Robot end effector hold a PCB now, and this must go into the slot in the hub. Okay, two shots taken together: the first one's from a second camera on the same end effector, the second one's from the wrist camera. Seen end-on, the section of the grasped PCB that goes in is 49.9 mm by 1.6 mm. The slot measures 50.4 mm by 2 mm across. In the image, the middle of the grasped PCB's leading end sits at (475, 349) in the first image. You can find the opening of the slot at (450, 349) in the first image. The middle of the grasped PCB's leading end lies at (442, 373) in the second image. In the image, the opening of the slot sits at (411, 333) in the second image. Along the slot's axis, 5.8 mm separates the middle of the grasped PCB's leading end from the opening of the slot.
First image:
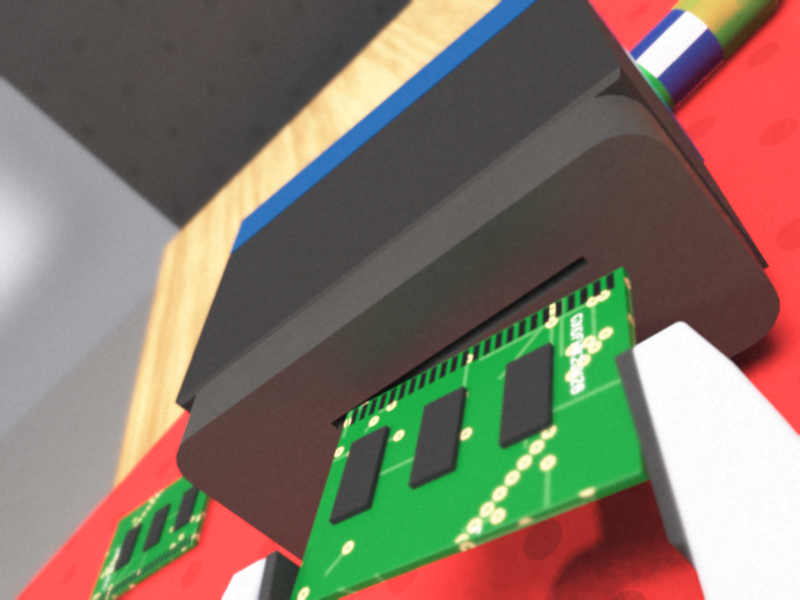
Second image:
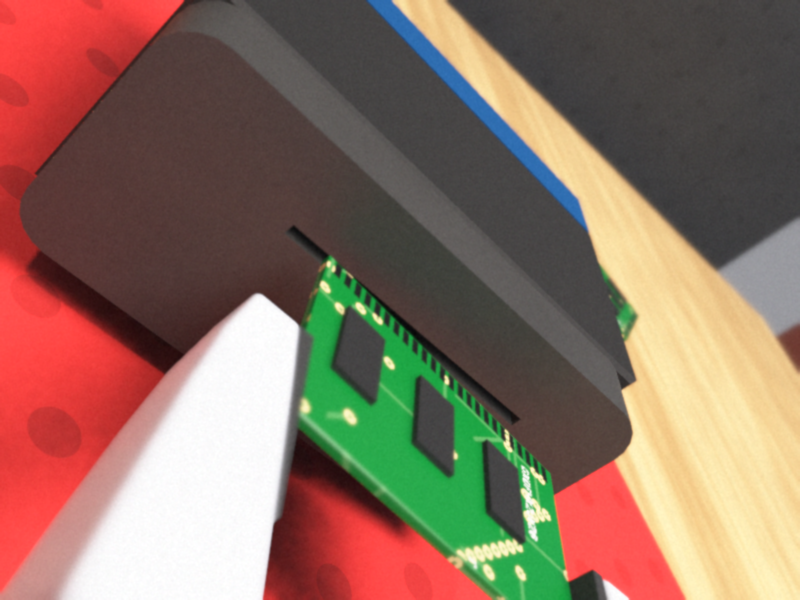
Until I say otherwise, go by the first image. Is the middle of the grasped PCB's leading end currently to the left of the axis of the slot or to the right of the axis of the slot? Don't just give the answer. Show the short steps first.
Leading end at (475, 349), slot at (450, 349)
Gap along the axis ≈ 5.8 mm
Pushed straight in, it lands at (473, 326)
Its miss has a component of 23.8 px right
Scale that way ≈ 6.52 px/mm
Offset = 23.8 / 6.52 = 3.7 mm
So: right
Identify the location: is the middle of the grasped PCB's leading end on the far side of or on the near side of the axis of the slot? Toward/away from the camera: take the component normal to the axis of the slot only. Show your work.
The first image: leading end at (475, 349), slot at (450, 349)
The second image: leading end at (442, 373), slot at (411, 333)
Let g be the gap along the axis, d the offset away from the first image's camera, and s the offset to the right in the first image
s ≈ 3.7 mm
In the first image it looks 0.1 mm out along the axis: 0.62 g + 0.79 d - 0.02 s = 0.1
In the second image it looks 4.8 mm across the axis (right is positive): -0.99 d + 0.14 s = 4.8
Solving: g = 5.8 mm, d = -4.3 mm
So: near side
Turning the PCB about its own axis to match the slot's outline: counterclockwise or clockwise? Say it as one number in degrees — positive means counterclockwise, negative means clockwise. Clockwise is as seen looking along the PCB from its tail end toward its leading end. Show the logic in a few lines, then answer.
Across its leading end, its midline runs from (353, 413) to (622, 271)
Matched to the slot, that would run from (356, 415) to (619, 268)
So it's rolled about 1° clockwise
So: 1
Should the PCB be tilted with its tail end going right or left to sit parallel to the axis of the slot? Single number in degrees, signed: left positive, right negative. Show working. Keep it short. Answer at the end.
Leading end at (475, 349)
30 mm back along its center line: (452, 509)
If it were straight, that would be at (487, 508)
The difference has a component of 35.4 px left
At about 8.55 px/mm, that's 35.4 / 8.55 = 4.1 mm
Its tail end leans asin(4.1 / 30) = 8° that way, so its leading end points right
So: -8
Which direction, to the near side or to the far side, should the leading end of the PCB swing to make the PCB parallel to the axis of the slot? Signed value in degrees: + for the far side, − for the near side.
1
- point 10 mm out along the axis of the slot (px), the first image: (452, 392)
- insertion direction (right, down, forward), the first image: [0.03, -0.57, 0.82]
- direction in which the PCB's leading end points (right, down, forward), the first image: [0.16, -0.58, 0.80]
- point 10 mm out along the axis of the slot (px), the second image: (410, 375)
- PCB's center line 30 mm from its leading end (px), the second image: (440, 508)
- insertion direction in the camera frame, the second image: [0.03, -0.57, 0.82]
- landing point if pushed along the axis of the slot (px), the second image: (442, 349)
